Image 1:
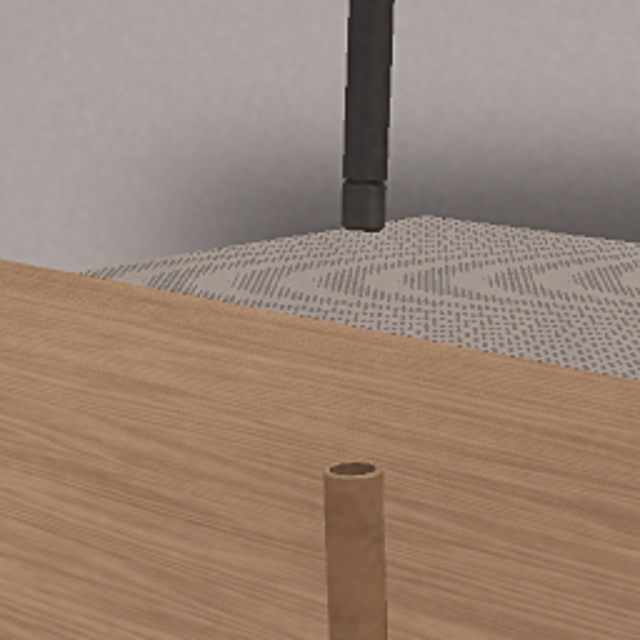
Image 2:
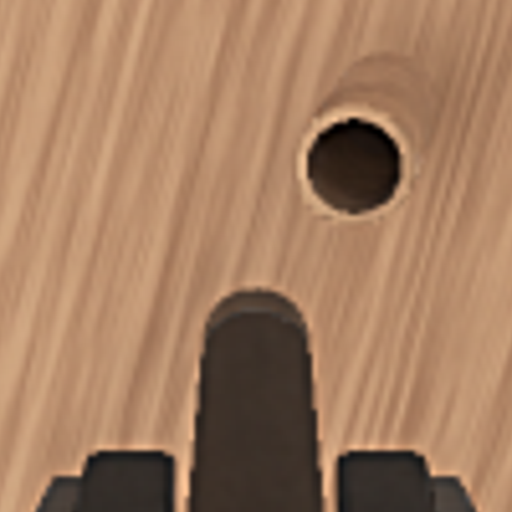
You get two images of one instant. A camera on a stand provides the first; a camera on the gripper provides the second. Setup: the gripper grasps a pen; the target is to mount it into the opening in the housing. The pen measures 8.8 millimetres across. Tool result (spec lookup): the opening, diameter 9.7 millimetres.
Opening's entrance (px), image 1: (353, 469)
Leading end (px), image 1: (362, 230)
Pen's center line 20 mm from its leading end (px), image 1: (366, 128)
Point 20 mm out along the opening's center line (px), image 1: (350, 375)
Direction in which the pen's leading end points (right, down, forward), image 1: [-0.06, 0.99, 0.16]
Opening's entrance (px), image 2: (354, 166)
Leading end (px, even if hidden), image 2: (256, 337)
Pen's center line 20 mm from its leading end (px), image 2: (256, 397)
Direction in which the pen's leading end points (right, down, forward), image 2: [0.00, -0.22, 0.98]
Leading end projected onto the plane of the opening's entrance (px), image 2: (312, 230)
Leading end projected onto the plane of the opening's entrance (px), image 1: (370, 478)

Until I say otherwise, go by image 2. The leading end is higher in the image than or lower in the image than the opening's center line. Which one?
Lower

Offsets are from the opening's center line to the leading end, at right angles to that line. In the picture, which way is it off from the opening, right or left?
left

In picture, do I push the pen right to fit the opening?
Yes

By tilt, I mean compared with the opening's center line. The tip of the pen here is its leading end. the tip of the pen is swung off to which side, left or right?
left

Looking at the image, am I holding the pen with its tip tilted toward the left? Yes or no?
Yes

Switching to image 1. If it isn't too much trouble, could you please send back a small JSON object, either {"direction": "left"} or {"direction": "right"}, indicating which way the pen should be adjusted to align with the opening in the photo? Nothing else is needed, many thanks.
{"direction": "left"}

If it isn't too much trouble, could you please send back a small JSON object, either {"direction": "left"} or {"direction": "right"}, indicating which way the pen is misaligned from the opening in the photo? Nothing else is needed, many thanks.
{"direction": "right"}
